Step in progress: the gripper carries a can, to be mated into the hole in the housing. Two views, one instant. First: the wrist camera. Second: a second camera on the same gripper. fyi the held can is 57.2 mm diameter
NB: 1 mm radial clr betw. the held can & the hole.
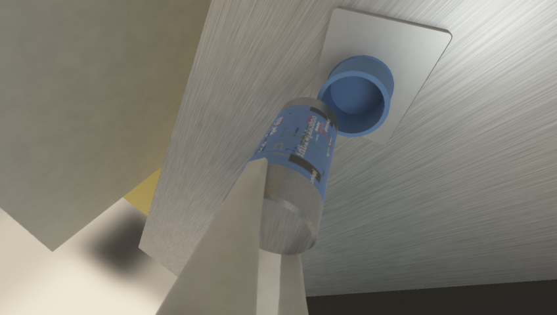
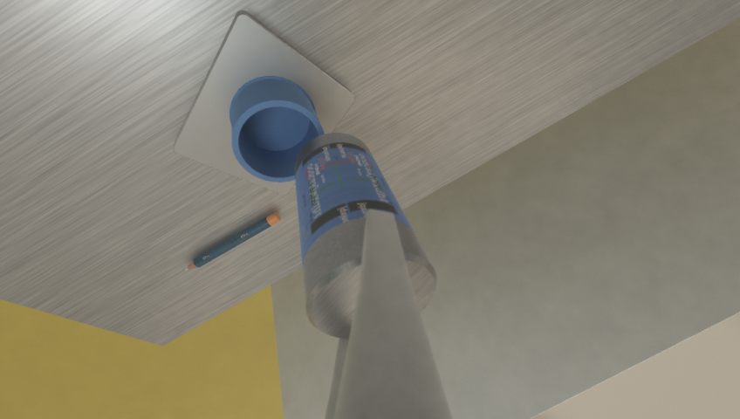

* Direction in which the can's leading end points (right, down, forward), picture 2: [-0.23, -0.60, 0.77]
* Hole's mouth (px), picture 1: (350, 107)
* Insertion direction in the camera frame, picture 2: [-0.32, -0.63, 0.71]
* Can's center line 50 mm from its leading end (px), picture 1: (294, 157)
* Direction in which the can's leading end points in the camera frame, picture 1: [0.31, -0.61, 0.73]
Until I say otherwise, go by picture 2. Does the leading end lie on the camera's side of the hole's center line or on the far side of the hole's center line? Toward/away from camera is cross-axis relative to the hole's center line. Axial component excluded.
Far side
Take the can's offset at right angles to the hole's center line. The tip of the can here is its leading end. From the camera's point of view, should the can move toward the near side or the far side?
Toward the near side.
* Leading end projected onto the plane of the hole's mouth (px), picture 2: (325, 147)
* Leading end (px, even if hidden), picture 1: (307, 124)
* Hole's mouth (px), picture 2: (281, 145)
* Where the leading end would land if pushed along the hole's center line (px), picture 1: (316, 110)
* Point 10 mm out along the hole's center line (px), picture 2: (282, 151)
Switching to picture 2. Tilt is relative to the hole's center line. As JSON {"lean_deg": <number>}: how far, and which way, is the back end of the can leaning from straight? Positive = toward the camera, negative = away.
{"lean_deg": 5}
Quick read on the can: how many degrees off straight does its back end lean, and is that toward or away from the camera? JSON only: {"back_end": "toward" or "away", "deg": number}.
{"back_end": "toward", "deg": 5}
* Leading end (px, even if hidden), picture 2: (334, 168)
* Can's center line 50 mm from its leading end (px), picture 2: (347, 210)
